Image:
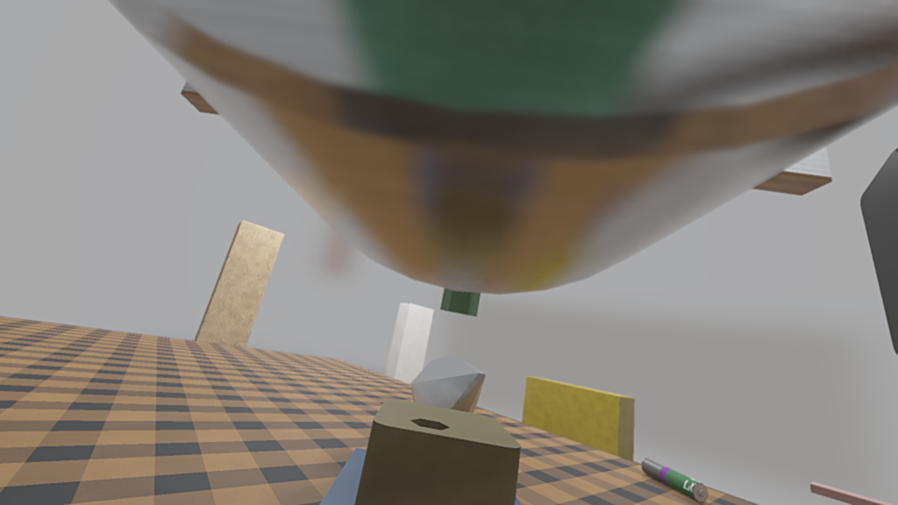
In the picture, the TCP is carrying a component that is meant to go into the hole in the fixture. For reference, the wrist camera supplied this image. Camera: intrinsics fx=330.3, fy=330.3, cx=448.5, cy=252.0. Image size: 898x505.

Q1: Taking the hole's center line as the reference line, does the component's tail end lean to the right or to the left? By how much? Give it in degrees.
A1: 0.7° right
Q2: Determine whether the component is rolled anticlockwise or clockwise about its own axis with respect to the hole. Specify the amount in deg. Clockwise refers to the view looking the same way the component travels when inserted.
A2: 6.0° clockwise
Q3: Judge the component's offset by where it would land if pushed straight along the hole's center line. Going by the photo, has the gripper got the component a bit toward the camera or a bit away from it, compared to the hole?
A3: A bit toward the camera, 4.3 mm.
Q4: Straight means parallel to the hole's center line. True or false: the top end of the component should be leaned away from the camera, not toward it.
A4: True
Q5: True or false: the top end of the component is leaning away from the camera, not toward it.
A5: False
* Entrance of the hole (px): (430, 424)
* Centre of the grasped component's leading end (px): (458, 313)
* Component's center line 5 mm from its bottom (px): (460, 301)
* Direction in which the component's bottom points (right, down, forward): [-0.19, 0.96, -0.20]
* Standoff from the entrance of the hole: 4.33 cm
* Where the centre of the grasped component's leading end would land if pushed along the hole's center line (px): (438, 428)
